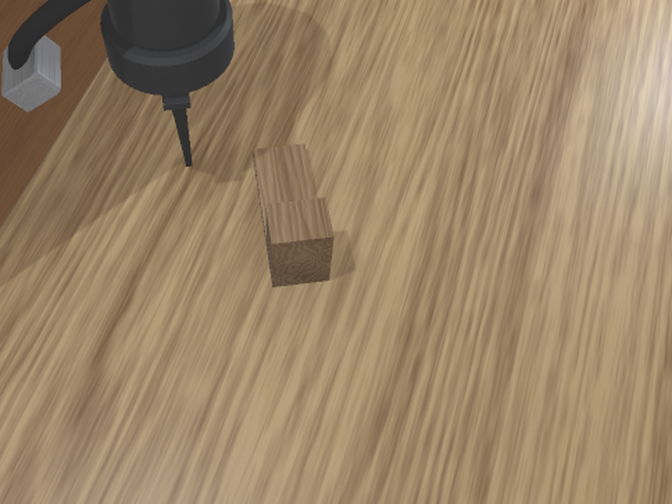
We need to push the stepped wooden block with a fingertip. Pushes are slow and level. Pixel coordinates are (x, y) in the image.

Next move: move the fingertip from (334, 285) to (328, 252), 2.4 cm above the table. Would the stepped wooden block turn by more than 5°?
Yes.
